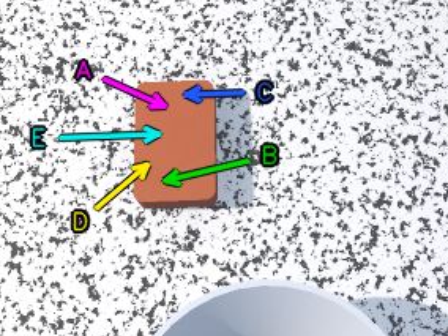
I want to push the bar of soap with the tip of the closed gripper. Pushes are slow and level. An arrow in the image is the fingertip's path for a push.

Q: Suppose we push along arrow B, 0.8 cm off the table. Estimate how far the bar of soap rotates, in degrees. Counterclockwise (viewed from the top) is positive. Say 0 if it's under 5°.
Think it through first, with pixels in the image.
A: The push goes from (247, 161) to (165, 180).
In the image, it goes mostly left.
The center of mass is at (176, 144).
The push's line passes below the center of mass.
Pushing left, below the center of mass, turns it clockwise.
Answer: -38
